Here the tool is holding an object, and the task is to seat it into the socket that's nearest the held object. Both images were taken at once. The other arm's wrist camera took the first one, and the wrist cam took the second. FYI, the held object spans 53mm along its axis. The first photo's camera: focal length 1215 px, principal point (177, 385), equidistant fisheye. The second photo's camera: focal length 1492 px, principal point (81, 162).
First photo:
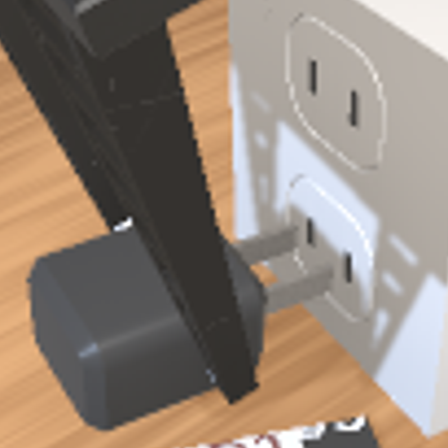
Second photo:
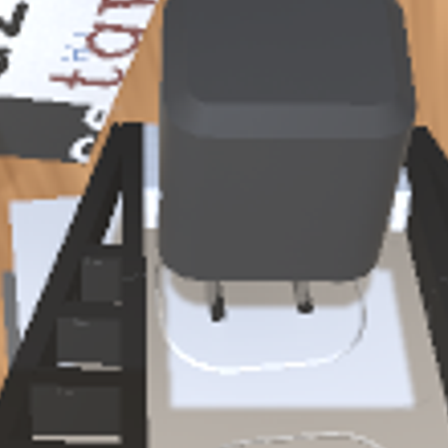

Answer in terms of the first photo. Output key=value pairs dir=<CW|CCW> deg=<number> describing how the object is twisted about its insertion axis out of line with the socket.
dir=CW deg=7
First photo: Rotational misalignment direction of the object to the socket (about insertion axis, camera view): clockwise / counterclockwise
clockwise
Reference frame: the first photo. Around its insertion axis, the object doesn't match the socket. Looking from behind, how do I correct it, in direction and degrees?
Counter-clockwise by 7°
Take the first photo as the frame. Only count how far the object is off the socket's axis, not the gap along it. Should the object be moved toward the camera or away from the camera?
away from the camera
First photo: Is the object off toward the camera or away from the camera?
toward the camera
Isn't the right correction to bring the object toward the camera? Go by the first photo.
No
